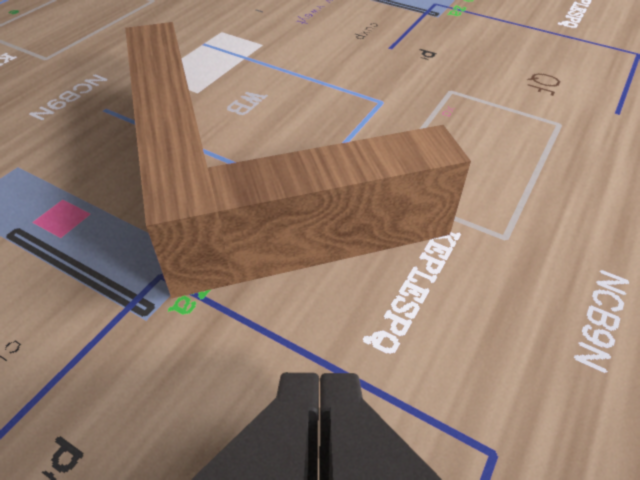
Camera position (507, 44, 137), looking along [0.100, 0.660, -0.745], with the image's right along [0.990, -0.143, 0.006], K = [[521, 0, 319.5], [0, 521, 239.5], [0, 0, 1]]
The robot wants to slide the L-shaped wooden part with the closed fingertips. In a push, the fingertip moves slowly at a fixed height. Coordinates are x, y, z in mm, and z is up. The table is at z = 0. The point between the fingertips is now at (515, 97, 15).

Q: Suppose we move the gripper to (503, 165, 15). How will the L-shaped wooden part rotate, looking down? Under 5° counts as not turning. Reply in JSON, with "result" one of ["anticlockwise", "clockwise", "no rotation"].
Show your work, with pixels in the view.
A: The push goes from (319, 411) to (253, 215).
In the view, it goes mostly up.
The center of mass is at (233, 164).
The push's line passes through the center of mass.
Pushing up, through the center of mass, slides it with almost no turn.
Answer: {"result": "no rotation"}
